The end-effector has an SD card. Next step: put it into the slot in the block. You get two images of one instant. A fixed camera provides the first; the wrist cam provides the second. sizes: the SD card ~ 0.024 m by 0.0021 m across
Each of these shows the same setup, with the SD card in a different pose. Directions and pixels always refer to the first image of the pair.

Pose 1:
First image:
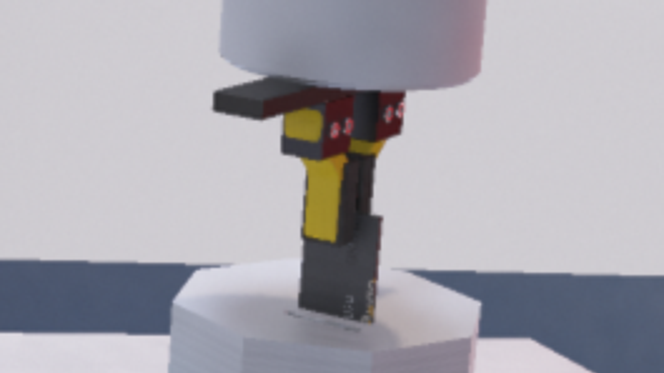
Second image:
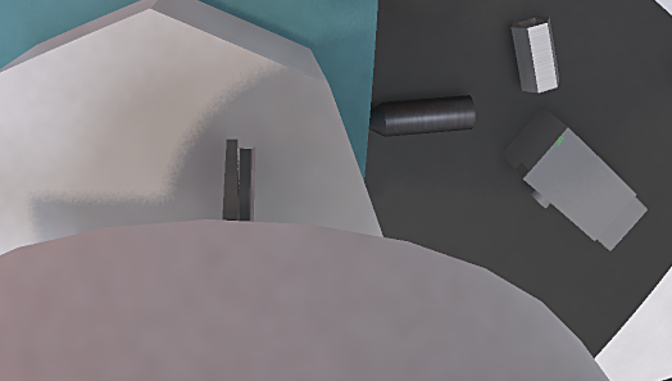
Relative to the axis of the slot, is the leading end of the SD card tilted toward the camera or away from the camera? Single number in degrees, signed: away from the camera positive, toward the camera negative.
0
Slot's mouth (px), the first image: (322, 321)
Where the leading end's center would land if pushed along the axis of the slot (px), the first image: (335, 321)
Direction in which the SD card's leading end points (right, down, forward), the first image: [-0.08, 0.98, 0.20]

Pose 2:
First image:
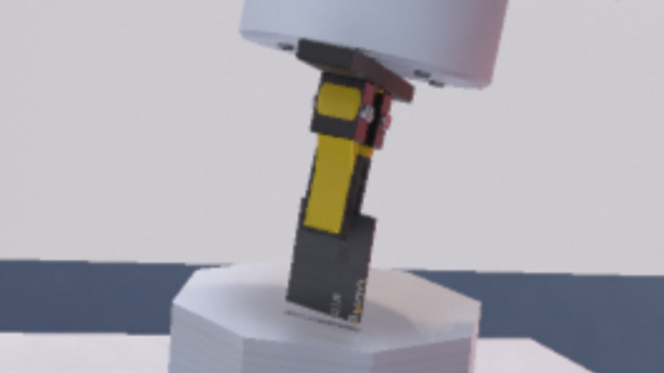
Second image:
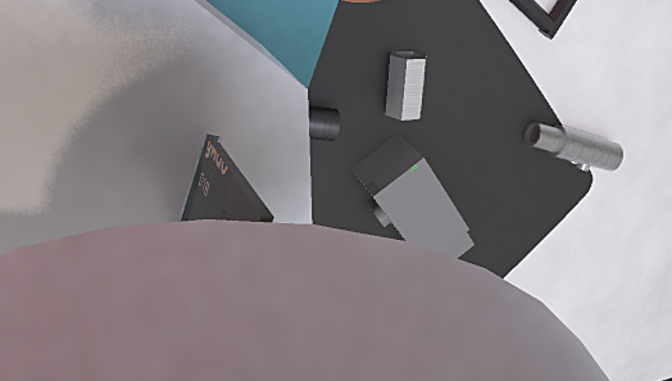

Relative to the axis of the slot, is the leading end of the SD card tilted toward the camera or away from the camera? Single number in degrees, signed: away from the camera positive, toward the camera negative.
+3
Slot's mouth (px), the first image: (322, 321)
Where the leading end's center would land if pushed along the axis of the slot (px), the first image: (321, 320)
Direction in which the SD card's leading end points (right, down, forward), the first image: [-0.14, 0.96, 0.24]

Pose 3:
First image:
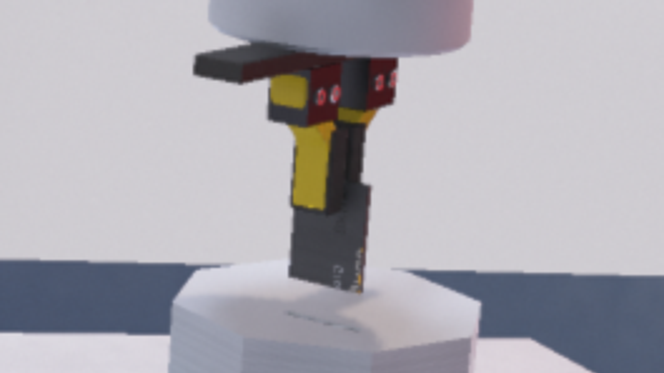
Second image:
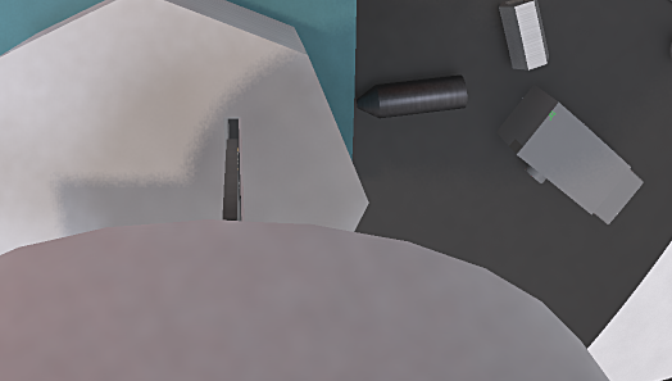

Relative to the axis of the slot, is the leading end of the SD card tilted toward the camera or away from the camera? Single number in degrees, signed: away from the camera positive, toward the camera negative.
0
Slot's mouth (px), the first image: (322, 321)
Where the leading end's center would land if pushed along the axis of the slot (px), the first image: (322, 321)
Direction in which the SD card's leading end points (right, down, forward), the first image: [-0.08, 0.98, 0.20]
